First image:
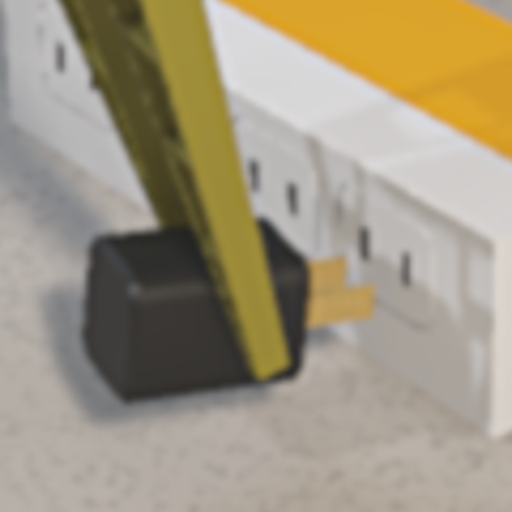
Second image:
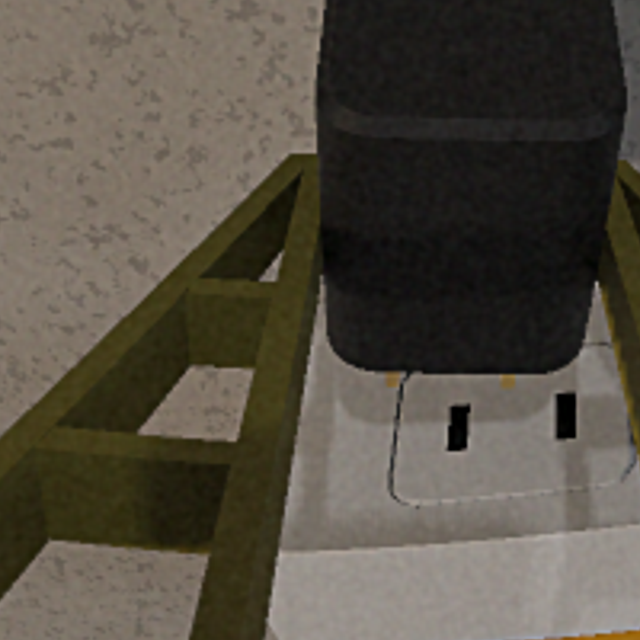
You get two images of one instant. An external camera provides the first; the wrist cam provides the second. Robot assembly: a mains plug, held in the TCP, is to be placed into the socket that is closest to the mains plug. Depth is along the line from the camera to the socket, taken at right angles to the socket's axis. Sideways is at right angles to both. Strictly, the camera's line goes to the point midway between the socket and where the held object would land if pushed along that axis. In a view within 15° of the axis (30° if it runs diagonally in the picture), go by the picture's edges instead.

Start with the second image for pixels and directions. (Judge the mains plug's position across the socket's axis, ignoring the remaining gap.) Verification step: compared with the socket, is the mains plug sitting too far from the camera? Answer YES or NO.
YES

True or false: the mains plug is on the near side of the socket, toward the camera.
False

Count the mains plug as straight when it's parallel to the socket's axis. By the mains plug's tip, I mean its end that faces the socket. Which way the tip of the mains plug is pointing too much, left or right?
It points too much to the left.

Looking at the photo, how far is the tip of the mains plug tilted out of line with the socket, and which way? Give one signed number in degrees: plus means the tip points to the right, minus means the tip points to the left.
-12.5°

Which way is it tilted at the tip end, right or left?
left

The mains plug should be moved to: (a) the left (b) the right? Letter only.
b

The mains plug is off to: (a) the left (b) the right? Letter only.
a

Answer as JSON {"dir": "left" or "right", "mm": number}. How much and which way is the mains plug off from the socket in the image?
{"dir": "left", "mm": 4.9}

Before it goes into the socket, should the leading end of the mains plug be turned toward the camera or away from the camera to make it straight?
toward

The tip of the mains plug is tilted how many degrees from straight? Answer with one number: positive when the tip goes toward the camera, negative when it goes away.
-11.4°
